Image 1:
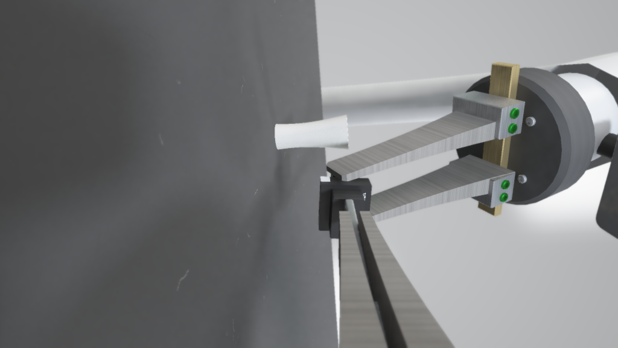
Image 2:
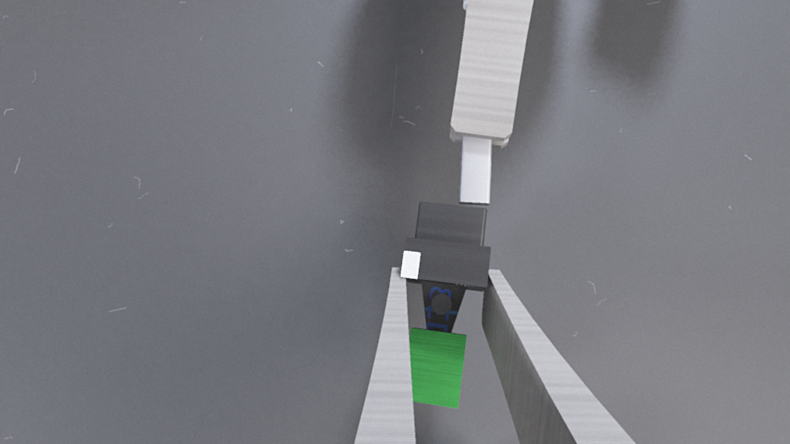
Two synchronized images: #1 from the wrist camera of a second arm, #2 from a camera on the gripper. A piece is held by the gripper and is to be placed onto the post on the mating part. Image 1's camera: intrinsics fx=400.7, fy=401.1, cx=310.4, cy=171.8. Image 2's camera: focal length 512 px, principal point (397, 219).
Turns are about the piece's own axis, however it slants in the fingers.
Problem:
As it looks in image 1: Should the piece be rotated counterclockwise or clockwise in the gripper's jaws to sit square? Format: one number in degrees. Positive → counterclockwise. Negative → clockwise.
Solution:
7

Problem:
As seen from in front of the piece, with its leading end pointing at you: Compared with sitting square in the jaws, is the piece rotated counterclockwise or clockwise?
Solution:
Clockwise

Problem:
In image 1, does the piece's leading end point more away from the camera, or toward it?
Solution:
Toward

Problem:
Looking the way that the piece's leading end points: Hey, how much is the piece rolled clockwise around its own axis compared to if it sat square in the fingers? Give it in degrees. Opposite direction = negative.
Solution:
-7

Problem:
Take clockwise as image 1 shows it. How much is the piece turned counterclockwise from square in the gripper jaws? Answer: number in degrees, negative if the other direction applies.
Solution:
-7
